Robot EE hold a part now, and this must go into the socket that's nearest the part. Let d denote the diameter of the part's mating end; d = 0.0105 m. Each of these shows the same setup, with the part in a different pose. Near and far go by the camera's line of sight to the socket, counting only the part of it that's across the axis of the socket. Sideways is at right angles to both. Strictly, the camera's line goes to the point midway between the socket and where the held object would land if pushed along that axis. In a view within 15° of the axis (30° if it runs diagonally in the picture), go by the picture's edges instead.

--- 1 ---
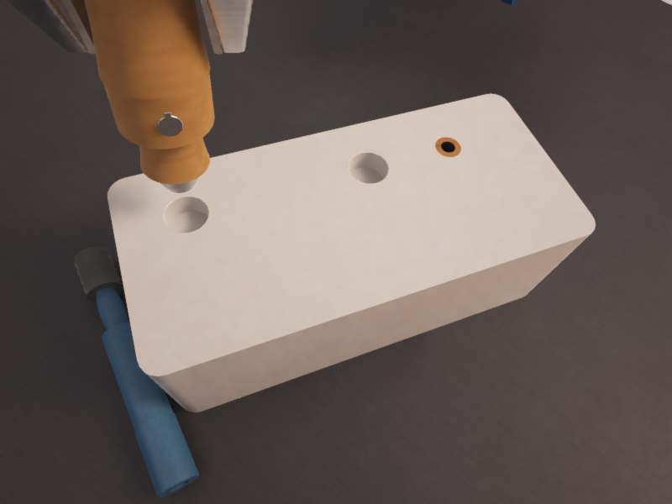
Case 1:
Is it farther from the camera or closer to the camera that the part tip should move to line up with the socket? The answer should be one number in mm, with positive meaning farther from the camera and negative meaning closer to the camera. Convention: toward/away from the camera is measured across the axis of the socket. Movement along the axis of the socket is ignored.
+0.7
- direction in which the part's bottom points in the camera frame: [-0.11, 0.61, 0.78]

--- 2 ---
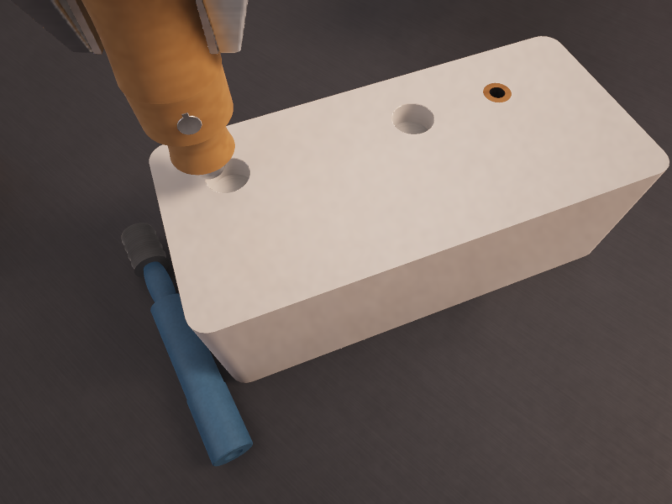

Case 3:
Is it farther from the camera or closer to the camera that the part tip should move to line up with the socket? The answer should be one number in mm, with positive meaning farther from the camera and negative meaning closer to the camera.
+1.2
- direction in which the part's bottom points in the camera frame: [0.03, 0.49, 0.87]

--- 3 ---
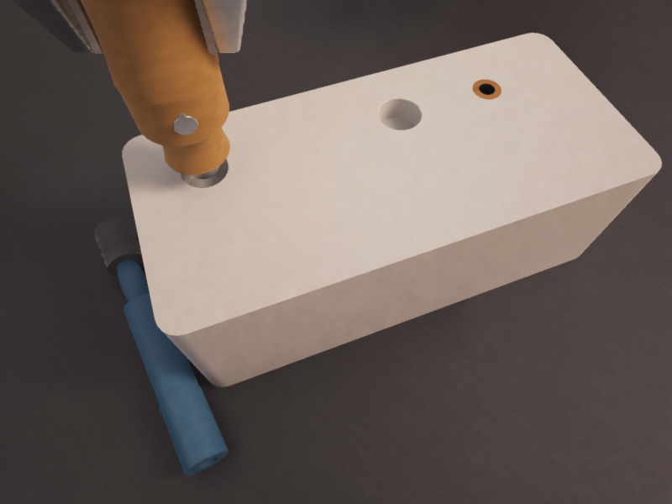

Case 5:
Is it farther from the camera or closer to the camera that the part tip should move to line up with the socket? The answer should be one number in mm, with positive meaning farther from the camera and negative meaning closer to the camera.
0.0
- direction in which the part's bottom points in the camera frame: [0.00, 0.49, 0.87]

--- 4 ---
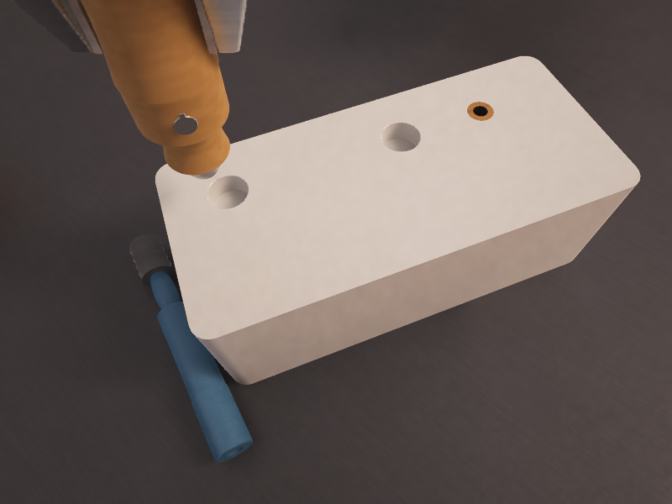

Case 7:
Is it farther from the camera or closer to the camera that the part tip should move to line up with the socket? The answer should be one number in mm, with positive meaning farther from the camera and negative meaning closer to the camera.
+3.4
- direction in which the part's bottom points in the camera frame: [0.00, 0.49, 0.87]
